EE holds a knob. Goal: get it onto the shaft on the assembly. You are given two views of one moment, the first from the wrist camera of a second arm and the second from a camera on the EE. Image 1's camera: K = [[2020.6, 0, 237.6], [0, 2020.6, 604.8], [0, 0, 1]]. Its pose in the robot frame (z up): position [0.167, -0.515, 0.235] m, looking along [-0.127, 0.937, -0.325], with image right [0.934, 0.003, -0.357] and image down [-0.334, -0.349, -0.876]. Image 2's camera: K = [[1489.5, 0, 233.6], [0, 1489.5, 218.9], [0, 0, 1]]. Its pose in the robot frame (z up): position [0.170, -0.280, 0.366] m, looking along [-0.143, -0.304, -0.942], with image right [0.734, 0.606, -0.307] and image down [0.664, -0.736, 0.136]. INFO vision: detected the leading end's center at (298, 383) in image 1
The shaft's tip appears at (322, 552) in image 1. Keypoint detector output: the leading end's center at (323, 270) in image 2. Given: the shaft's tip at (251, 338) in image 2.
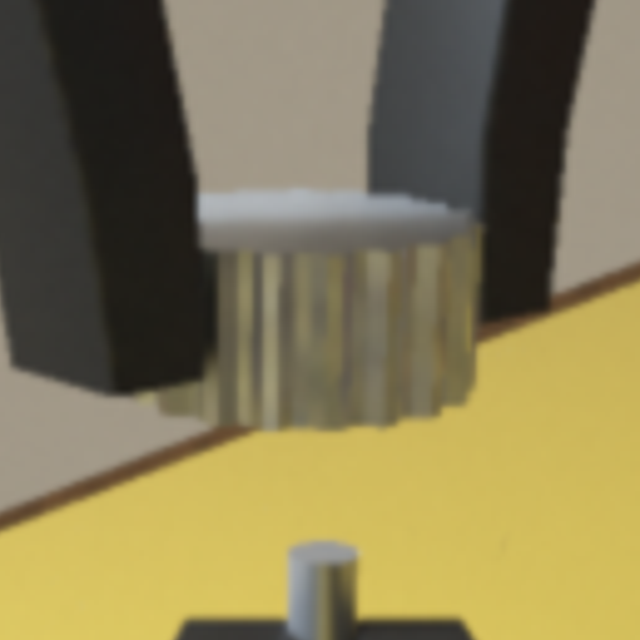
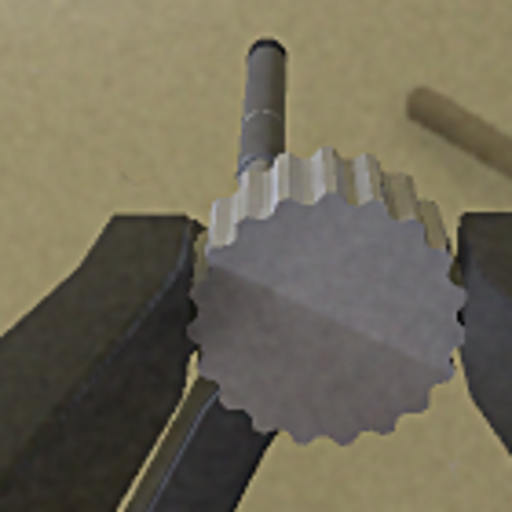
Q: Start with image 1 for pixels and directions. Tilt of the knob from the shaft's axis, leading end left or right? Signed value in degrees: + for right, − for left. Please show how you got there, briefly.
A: Leading end at (298, 383)
10 mm back along its center line: (300, 276)
If it were straight, that would be at (298, 275)
The difference has a component of 2.1 px right
At about 11.09 px/mm, that's 2.1 / 11.09 = 0.2 mm
Its rear end leans asin(0.2 / 10) = 1° that way, so its leading end points left
Answer: -1
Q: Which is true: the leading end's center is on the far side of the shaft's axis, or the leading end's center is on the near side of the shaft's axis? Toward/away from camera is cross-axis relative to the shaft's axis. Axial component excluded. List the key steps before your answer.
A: Image 1: leading end at (298, 383), shaft at (322, 552)
Image 2: leading end at (323, 270), shaft at (251, 338)
Let g be the gap along the axis, d the offset away from image 1's camera, and s the offset to the right in image 1
s ≈ -2.1 mm
In image 1 it looks 15.5 mm out along the axis: 0.95 g + 0.32 d = 15.5
In image 2 it looks -8.9 mm out along the axis: 0.43 g - 0.73 d + 0.54 s = -8.9
Solving: g = 10.6 mm, d = 16.9 mm
Answer: far side
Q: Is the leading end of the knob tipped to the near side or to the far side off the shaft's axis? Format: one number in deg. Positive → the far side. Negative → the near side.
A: 1
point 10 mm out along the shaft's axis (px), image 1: (323, 439)
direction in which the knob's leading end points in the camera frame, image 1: [-0.01, 0.93, 0.36]
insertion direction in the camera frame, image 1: [0.01, 0.94, 0.35]
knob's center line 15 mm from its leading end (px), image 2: (327, 323)
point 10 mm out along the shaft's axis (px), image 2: (250, 372)
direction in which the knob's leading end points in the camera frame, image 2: [0.03, -0.38, 0.93]
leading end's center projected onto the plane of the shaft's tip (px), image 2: (321, 238)
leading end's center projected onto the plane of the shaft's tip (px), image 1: (299, 493)
